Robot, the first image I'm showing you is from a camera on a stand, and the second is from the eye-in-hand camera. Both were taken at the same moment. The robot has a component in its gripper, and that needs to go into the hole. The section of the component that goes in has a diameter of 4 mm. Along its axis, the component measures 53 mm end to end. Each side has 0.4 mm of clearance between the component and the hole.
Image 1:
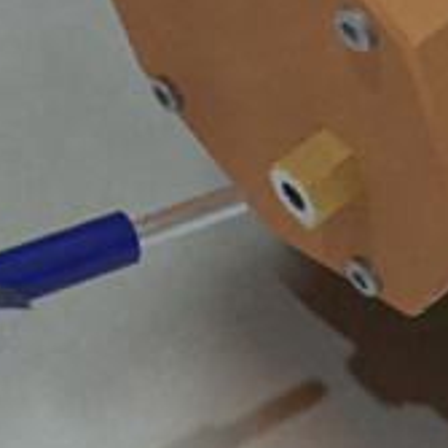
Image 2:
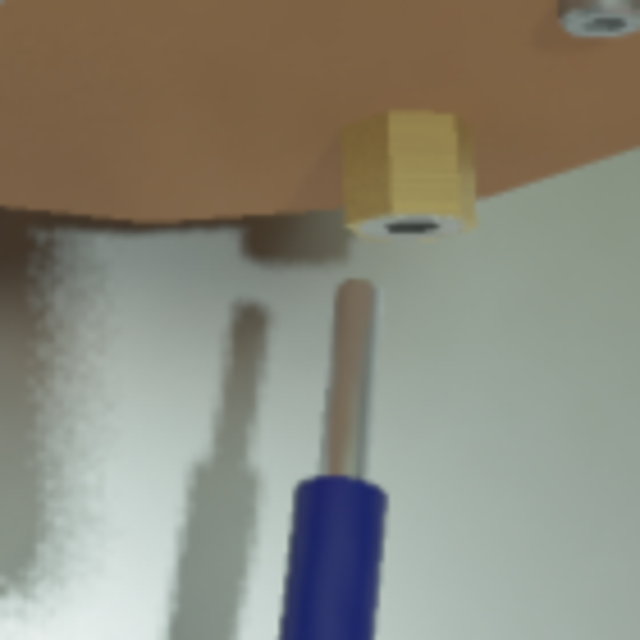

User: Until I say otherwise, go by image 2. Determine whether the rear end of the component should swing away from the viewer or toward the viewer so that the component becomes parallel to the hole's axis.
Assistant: Away
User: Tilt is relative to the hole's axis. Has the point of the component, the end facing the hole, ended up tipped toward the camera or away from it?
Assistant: Away from it
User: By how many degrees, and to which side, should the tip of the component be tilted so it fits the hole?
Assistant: 6° to the left
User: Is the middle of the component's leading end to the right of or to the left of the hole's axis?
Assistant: Left
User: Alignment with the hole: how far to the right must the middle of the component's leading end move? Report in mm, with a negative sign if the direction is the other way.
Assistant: 4
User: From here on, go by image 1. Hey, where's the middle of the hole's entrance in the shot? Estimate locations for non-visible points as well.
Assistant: (293, 196)
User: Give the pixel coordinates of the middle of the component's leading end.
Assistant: (243, 196)
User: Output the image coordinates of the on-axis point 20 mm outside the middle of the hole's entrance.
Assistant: (179, 283)
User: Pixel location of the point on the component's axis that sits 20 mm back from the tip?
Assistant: (113, 242)
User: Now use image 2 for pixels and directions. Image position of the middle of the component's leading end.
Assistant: (360, 286)
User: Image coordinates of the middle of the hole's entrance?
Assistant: (411, 227)
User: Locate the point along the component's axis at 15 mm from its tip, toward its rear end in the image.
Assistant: (344, 458)
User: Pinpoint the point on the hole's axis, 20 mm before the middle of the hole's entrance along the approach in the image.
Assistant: (420, 473)
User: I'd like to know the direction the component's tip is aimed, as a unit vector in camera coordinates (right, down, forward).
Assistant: [0.17, -0.93, 0.32]
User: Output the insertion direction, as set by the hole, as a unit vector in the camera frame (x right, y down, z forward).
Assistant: [0.00, -1.00, 0.08]
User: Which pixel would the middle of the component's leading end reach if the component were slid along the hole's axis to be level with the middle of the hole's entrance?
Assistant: (357, 225)
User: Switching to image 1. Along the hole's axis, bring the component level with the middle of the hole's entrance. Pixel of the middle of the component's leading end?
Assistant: (271, 175)
